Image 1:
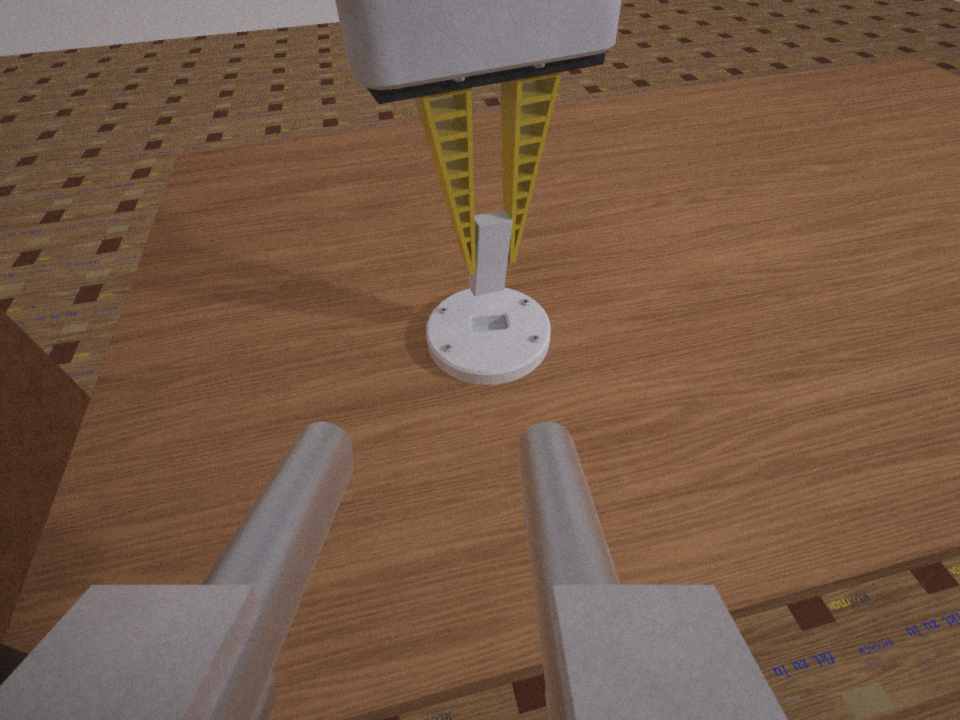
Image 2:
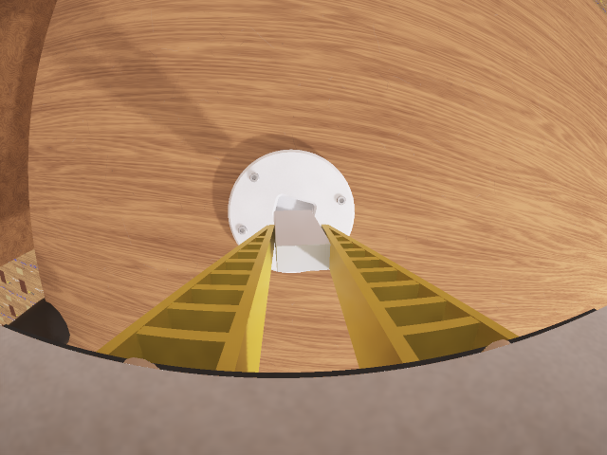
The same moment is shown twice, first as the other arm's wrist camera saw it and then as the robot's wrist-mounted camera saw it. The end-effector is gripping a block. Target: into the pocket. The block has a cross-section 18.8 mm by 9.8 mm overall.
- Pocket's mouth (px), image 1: [489, 321]
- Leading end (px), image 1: [486, 288]
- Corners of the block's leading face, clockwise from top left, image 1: [468, 286], [497, 279], [504, 290], [474, 296]
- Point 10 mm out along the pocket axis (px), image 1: [489, 309]
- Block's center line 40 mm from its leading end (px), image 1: [491, 229]
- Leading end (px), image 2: [292, 219]
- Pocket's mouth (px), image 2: [294, 210]
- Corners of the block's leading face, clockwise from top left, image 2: [273, 210], [311, 209], [311, 228], [274, 229]
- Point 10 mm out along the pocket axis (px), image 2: [294, 214]
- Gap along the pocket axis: 26 mm
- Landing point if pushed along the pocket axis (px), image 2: [292, 208]
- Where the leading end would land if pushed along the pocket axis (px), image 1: [487, 321]
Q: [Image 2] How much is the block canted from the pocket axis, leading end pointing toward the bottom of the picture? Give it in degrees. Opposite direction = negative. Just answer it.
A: -2
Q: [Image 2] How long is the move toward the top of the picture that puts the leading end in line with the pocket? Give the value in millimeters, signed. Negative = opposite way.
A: -1
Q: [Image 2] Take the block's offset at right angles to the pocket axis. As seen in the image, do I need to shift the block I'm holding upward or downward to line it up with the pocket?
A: downward
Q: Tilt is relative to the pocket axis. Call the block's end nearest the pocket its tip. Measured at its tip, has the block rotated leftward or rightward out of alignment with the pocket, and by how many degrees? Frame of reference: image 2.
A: Leftward, 5°
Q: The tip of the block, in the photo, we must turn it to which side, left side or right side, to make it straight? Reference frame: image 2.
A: right
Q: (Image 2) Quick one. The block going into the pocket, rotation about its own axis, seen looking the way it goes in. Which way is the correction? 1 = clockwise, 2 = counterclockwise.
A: 1
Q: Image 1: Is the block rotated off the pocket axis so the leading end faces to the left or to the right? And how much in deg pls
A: Left, 5°
